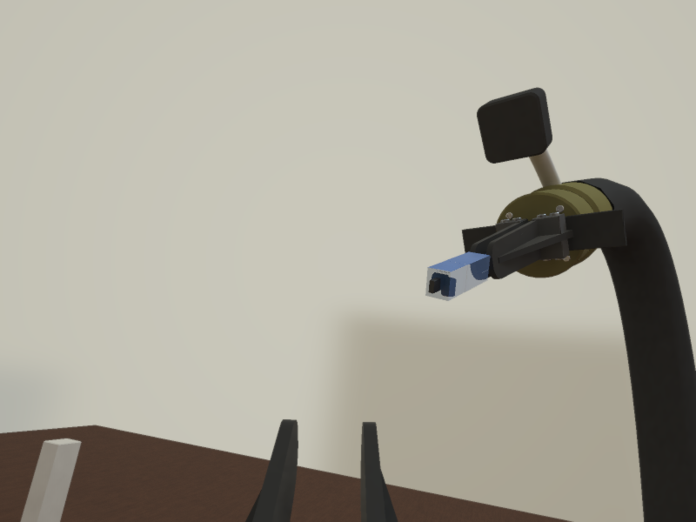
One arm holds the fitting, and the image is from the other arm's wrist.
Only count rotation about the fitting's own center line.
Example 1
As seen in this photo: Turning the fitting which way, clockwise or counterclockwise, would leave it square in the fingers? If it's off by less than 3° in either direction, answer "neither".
counterclockwise
